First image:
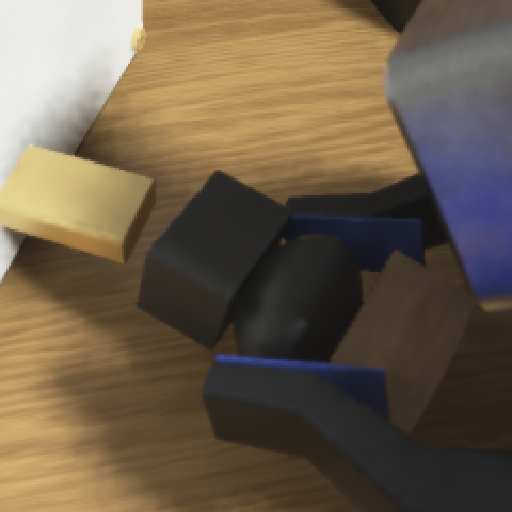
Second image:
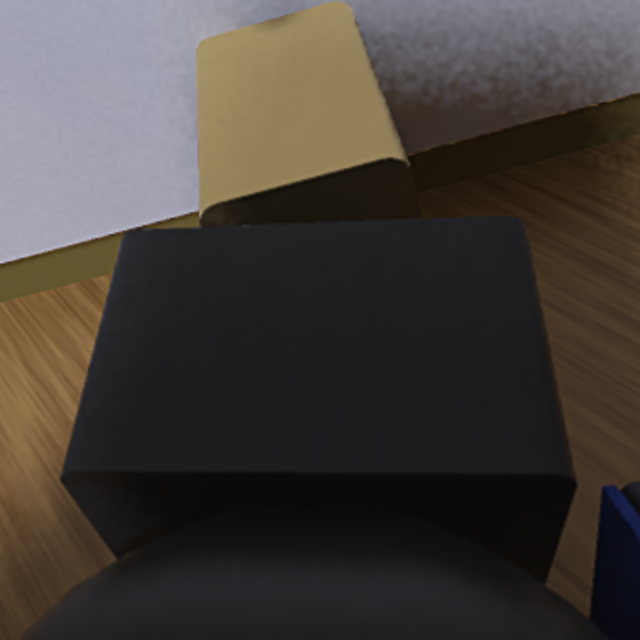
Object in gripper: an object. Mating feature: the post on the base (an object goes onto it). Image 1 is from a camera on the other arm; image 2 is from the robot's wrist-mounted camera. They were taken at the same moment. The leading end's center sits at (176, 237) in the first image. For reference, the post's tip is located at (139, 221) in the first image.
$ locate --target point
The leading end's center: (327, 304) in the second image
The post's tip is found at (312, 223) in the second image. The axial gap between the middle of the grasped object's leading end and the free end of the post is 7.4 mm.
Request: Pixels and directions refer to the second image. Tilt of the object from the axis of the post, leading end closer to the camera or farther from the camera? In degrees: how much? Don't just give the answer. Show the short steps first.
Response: If it were straight, the object would be seen about 47° from end-on
It's seen about 54° from end-on
Its tail end leans 54 - 47 = 7° farther from the camera, so its leading end points closer to the camera
Answer: closer, 7°
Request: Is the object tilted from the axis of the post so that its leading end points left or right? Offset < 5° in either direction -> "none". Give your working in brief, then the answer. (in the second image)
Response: Leading end at (327, 304)
10 mm back along its center line: (323, 437)
If it were straight, that would be at (350, 425)
The difference has a component of 28.5 px left
At about 16.5 px/mm, that's 28.5 / 16.5 = 1.7 mm
Its tail end leans asin(1.7 / 10) = 10° that way, so its leading end points right
Answer: right
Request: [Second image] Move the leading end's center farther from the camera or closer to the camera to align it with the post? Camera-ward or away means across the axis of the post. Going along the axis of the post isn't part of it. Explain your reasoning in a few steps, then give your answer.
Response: The second image: leading end at (327, 304), post at (312, 223)
The first image: leading end at (176, 237), post at (139, 221)
Let g be the gap along the axis, d the offset away from the second image's camera, and s the offset to the right in the second image
s ≈ -0.1 mm
In the second image it looks 5.8 mm out along the axis: 0.66 g + 0.75 d = 5.8
In the first image it looks 7.4 mm out along the axis: 0.97 g + 0.2 d + 0.16 s = 7.4
Solving: g = 7.4 mm, d = 1.2 mm
Answer: closer
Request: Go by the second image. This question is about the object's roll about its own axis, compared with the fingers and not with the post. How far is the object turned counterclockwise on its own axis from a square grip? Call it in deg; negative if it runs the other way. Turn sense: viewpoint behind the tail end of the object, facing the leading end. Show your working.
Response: Across its leading end, its midline runs from (150, 309) to (515, 300)
Square in the fingers, that would run from (146, 295) to (511, 314)
So it's rolled about 7° counterclockwise
Answer: 7
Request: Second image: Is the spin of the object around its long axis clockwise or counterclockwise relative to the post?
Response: clockwise
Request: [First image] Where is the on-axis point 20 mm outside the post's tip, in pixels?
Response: (241, 253)
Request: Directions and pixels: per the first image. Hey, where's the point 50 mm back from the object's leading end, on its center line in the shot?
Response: (412, 374)
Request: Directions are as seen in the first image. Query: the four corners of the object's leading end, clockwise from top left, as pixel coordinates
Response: (218, 166), (201, 225), (134, 309), (146, 250)
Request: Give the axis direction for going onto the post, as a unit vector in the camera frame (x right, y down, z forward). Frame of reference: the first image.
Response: [-0.93, -0.33, 0.15]
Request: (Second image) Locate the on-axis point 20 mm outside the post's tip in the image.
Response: (356, 451)
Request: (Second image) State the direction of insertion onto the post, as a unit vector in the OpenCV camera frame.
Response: [-0.09, -0.62, 0.78]
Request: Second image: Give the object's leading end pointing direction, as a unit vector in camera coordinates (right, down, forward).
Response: [0.07, -0.72, 0.69]
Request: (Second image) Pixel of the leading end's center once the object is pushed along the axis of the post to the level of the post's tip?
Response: (313, 234)
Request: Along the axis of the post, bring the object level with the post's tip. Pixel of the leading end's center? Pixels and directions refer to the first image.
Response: (139, 225)
